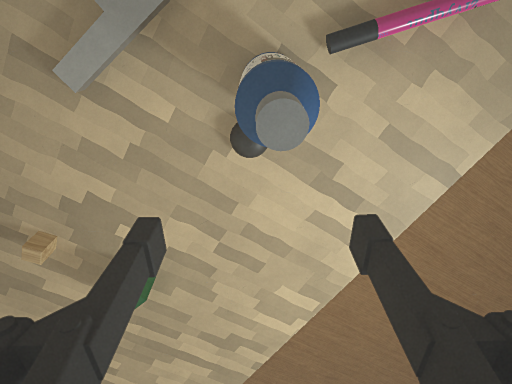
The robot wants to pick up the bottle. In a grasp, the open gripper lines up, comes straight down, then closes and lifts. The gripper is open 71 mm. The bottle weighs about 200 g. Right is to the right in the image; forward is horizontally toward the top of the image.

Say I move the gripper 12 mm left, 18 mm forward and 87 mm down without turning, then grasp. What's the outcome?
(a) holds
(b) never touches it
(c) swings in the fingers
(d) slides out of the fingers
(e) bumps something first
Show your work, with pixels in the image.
Open fingertips: (179, 125) and (296, 123)
Their height above the table: 117 mm
Way in: a finger hits the bottle at (306, 135).
Answer: e

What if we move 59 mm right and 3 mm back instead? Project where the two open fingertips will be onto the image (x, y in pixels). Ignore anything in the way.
(318, 239) and (503, 237)

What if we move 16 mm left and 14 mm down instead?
(134, 215) and (303, 213)
